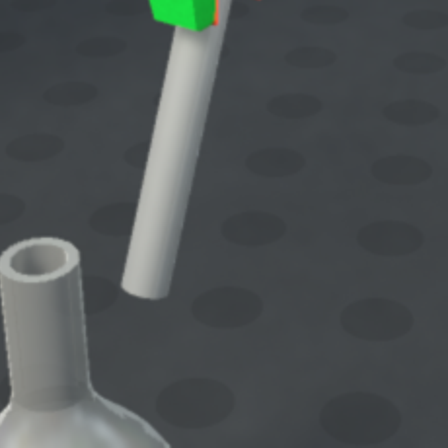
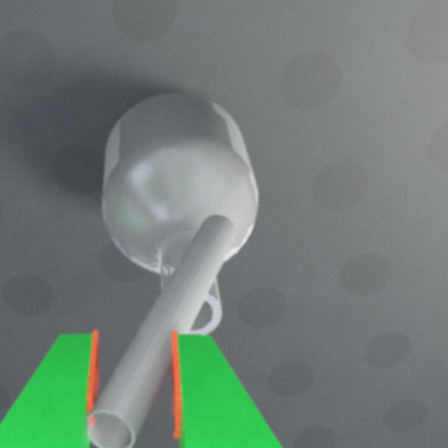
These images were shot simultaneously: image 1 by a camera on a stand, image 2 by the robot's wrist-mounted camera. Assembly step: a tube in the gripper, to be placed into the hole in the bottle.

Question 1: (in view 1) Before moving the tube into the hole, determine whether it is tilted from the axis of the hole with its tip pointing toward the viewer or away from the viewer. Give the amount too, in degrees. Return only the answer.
Toward, 12 degrees
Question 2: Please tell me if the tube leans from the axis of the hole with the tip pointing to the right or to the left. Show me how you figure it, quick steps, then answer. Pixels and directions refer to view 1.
Tip at [144, 289]
30 mm back along its center line: [177, 134]
If it were straight, that would be at [135, 145]
The difference has a component of 45.0 px to the right
At about 5.56 px/mm, that's 45.0 / 5.56 = 8.1 mm
Its rear end leans asin(8.1 / 30) = 16° that way, so its tip points to the left
=> Left
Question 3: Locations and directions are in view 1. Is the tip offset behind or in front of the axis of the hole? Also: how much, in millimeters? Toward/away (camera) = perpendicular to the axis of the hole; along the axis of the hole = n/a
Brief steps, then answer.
View 1: tip at [144, 289], hole at [38, 259]
View 2: tip at [218, 230], hole at [192, 314]
Let g be the gap along the axis, d the offset away from view 1's camera, and s the offset to the right in view 1
s ≈ 19.7 mm
In view 1 it looks -7.8 mm out along the axis: 0.85 g + 0.53 d - 0.02 s = -7.8
In view 2 it looks 8.6 mm across the axis (right is positive): -0.83 d - 0.55 s = 8.6
Solving: g = 5.9 mm, d = -23.4 mm
=> In front, 23.4 mm
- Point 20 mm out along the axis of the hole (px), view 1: [30, 171]
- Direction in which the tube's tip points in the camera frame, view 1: [-0.21, 0.97, 0.13]
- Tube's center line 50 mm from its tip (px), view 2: [157, 343]
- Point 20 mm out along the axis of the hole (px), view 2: [197, 362]
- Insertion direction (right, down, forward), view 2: [-0.01, -0.58, 0.82]
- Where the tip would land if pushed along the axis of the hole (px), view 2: [216, 218]
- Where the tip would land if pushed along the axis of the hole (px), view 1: [146, 316]
